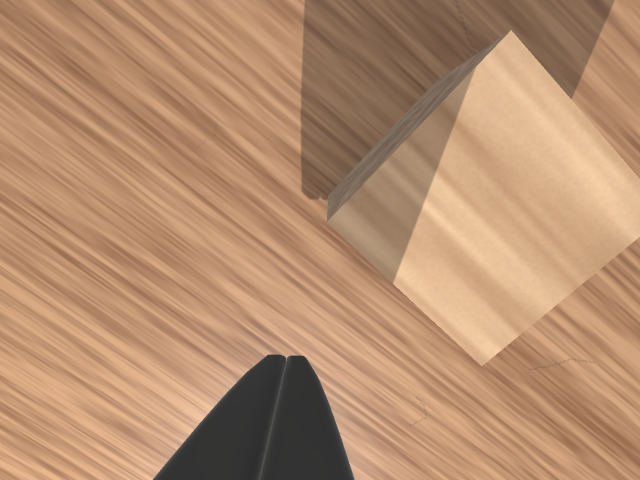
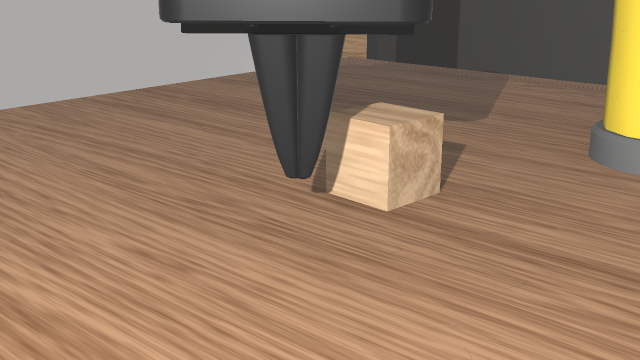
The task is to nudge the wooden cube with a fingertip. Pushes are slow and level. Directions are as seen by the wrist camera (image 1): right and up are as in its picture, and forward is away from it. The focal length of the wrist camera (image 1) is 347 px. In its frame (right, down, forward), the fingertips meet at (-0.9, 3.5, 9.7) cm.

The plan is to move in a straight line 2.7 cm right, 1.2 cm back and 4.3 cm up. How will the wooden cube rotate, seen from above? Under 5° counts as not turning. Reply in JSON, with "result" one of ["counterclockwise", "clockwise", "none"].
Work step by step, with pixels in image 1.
The push goes from (286, 365) to (389, 206).
In image 1, it goes mostly up.
The center of mass is at (453, 201).
The push's line passes left of the center of mass.
Pushing up, left of the center of mass, turns it clockwise.
Answer: {"result": "clockwise"}

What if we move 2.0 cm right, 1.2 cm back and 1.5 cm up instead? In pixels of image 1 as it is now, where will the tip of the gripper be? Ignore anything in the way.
(364, 320)

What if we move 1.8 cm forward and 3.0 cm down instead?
(291, 436)

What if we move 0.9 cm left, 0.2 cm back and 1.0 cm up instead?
(253, 331)

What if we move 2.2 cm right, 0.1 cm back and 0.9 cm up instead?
(364, 335)

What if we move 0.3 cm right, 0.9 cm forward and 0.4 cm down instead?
(297, 366)

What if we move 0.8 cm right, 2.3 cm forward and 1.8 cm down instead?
(317, 393)
